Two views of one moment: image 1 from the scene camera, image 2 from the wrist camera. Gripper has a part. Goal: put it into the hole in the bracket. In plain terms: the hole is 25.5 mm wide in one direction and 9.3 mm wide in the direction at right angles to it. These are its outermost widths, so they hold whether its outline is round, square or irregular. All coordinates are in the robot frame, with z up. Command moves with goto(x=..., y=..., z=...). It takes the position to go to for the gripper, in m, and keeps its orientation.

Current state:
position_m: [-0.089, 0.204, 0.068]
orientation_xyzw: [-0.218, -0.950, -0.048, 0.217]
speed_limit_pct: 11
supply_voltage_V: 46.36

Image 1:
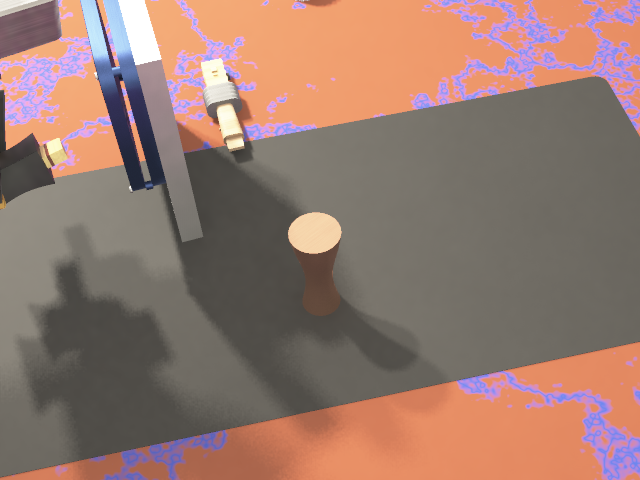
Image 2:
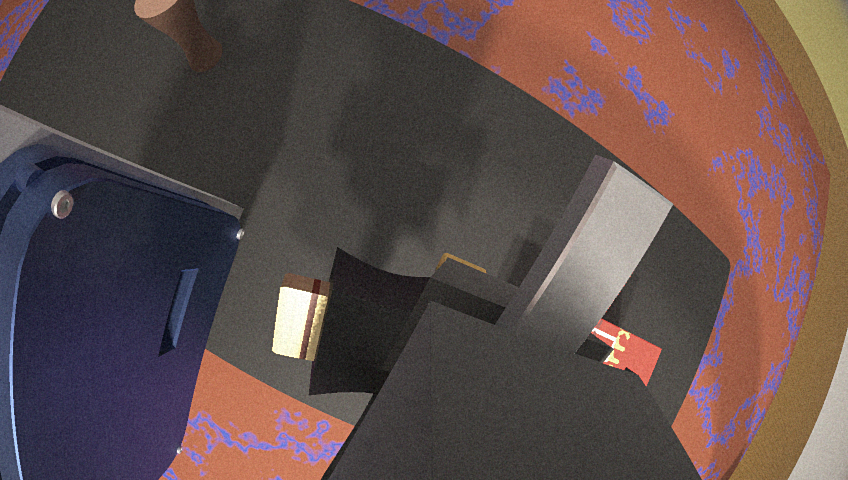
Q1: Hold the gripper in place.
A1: goto(x=-0.089, y=0.204, z=0.068)
